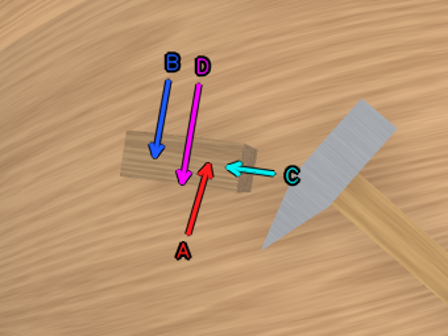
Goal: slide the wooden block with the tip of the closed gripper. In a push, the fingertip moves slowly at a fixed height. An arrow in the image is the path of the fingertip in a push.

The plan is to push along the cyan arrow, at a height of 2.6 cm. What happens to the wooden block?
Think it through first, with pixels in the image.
The push goes from [273, 173] to [228, 167].
In the image, it goes mostly left.
The center of mass is at [189, 161].
The push's line passes through the center of mass.
Pushing left, through the center of mass, slides it with almost no turn.
Answer: It slides along with almost no turn.
